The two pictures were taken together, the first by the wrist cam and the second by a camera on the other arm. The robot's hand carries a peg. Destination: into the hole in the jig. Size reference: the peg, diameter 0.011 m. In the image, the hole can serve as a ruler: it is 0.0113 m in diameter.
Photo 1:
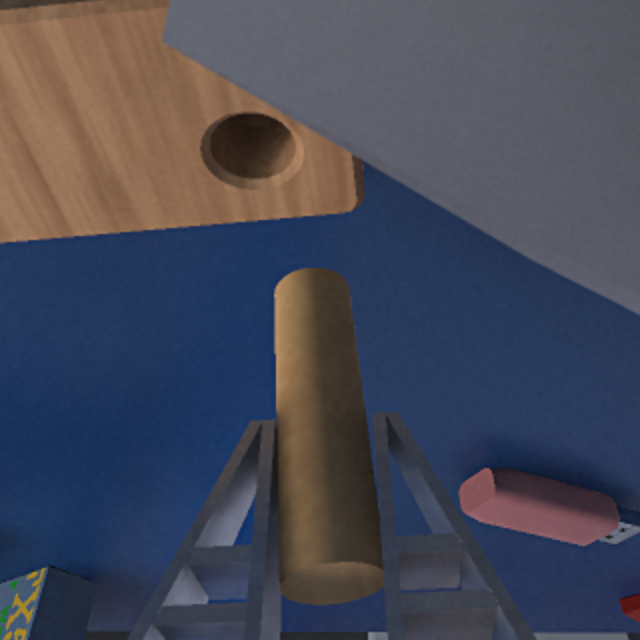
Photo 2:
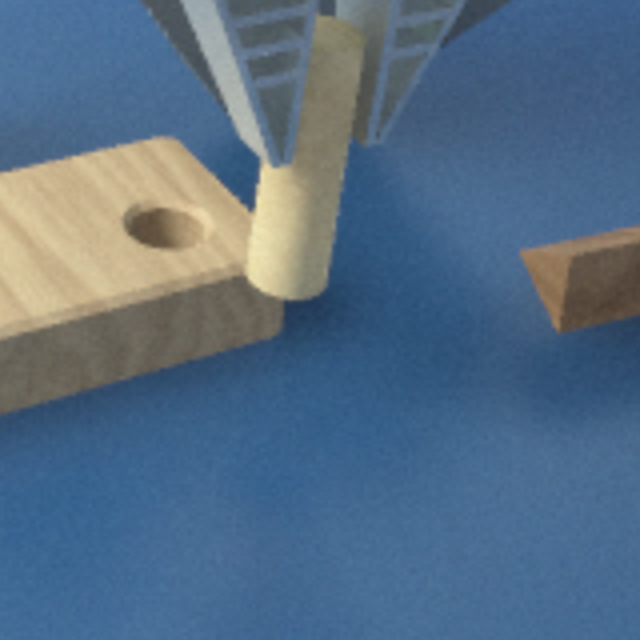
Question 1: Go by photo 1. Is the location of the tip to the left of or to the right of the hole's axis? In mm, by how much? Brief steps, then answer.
Tip at (312,292), hole at (252,152)
Gap along the axis ≈ 4.7 mm
Pushed straight in, it lands at (312,267)
Its miss has a component of 65.7 px to the right
Scale that way ≈ 7.12 px/mm
Offset = 65.7 / 7.12 = 9.2 mm
Final answer: right, 9.2 mm
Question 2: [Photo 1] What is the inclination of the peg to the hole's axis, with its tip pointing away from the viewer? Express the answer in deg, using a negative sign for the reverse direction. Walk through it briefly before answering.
If it were straight, the peg would be seen about 52° from end-on
It's seen about 51° from end-on
Its back end leans 52 - 51 = 1° toward the viewer, so its tip points away from the viewer
Final answer: 1
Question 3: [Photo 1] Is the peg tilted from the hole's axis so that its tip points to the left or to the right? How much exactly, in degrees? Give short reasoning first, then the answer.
Tip at (312,292)
30 mm back along its center line: (328,510)
If it were straight, that would be at (310,514)
The difference has a component of 17.5 px to the right
At about 9.07 px/mm, that's 17.5 / 9.07 = 1.9 mm
Its back end leans asin(1.9 / 30) = 4° that way, so its tip points to the left
Final answer: left, 4°
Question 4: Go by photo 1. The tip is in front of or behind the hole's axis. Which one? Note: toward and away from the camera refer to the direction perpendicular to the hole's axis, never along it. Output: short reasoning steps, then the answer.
Photo 1: tip at (312,292), hole at (252,152)
Photo 2: tip at (285,276), hole at (167,223)
Let g be the gap along the axis, d the offset away from photo 1's camera, and s the offset to the right in photo 1
s ≈ 9.2 mm
In photo 1 it looks 19.4 mm out along the axis: 0.65 g + 0.76 d - 0.06 s = 19.4
In photo 2 it looks -5.6 mm out along the axis: 0.84 g - 0.51 d + 0.2 s = -5.6
Solving: g = 4.7 mm, d = 22.3 mm
Final answer: behind
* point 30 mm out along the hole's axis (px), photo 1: (227,358)
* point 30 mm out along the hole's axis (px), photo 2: (181,42)
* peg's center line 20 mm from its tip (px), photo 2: (306,147)
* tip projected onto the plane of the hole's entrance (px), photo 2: (283,305)
